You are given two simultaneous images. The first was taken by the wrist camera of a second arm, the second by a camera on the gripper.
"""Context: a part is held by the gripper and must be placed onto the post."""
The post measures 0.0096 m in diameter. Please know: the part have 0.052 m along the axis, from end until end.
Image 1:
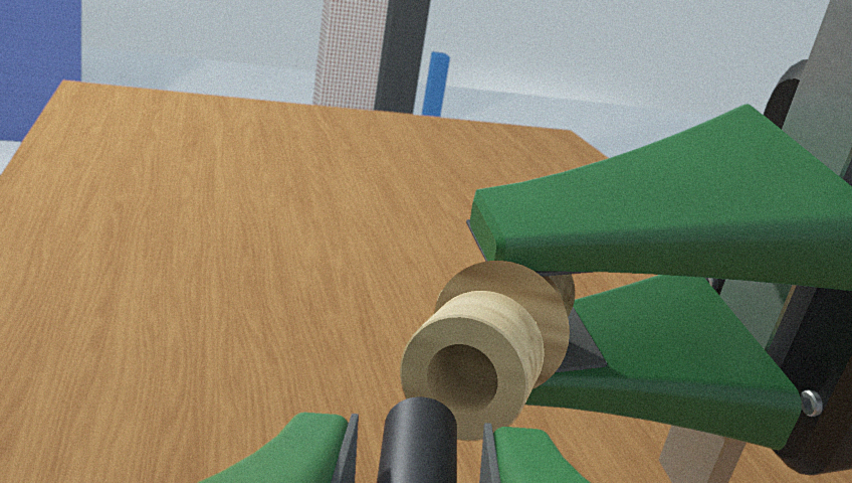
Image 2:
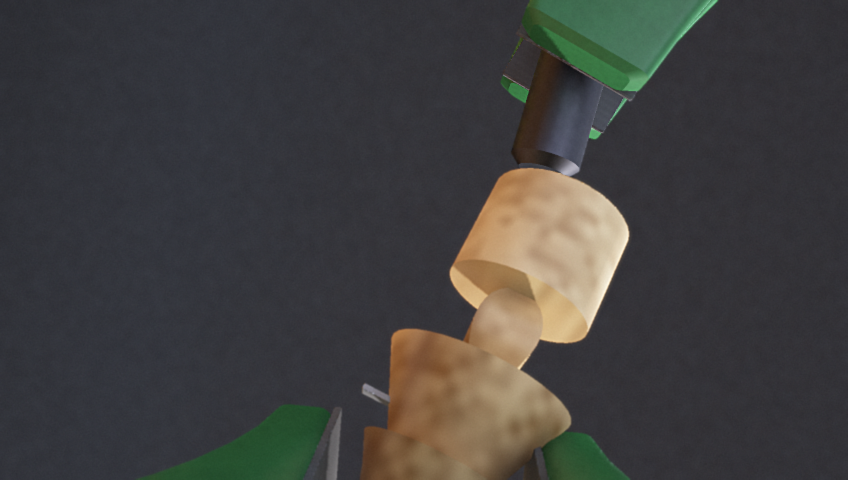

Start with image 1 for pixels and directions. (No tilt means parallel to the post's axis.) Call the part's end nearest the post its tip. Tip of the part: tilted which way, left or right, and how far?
15° to the left
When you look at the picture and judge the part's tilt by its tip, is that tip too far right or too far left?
The tip is too far left.
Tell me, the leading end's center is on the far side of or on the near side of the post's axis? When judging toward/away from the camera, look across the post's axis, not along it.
Near side
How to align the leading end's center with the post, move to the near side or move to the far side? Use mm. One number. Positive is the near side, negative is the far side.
-3
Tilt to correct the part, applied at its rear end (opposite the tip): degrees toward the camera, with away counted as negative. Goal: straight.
12°
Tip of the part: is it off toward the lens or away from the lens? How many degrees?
Toward the lens, 12°
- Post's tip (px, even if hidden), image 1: (421, 421)
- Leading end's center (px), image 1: (462, 379)
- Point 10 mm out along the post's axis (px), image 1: (424, 380)
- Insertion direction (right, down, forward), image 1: [-0.04, 0.39, -0.92]
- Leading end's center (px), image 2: (560, 212)
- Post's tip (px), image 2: (541, 171)
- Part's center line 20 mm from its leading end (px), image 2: (497, 344)
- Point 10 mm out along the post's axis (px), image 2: (521, 241)
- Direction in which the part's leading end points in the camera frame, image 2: [0.45, -0.80, 0.39]
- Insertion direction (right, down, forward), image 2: [0.29, -0.95, 0.14]
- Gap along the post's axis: 6 mm
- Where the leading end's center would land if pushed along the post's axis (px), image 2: (572, 170)
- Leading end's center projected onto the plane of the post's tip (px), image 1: (462, 403)
